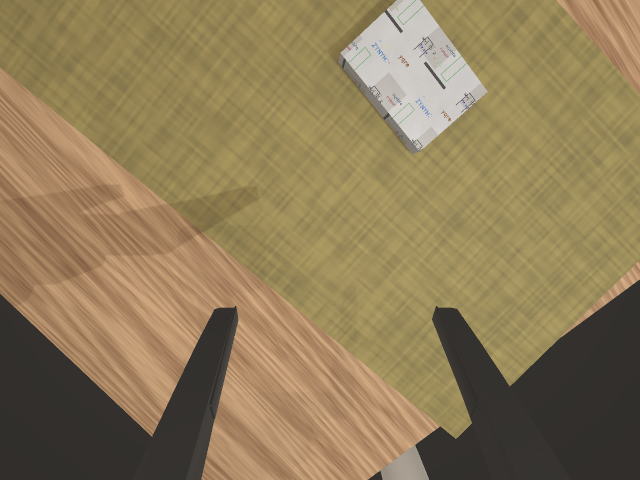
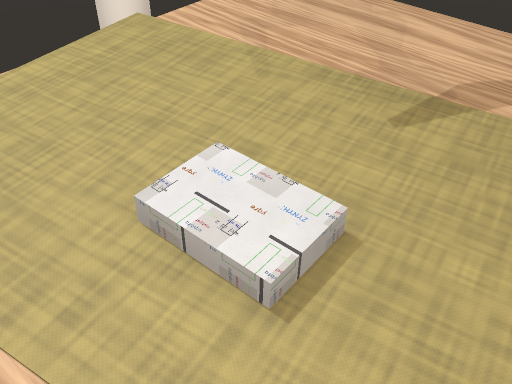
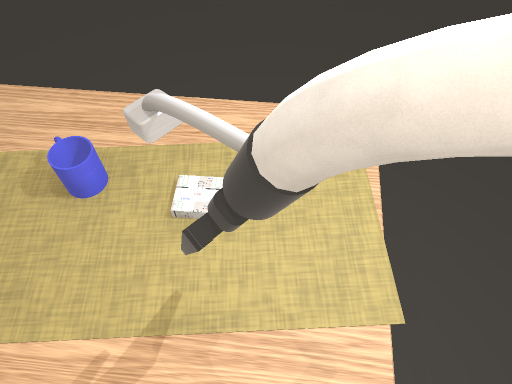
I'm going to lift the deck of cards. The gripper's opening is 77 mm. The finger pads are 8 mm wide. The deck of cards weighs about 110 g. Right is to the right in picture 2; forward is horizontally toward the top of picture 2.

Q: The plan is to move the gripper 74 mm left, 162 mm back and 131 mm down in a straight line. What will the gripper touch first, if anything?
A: Nothing
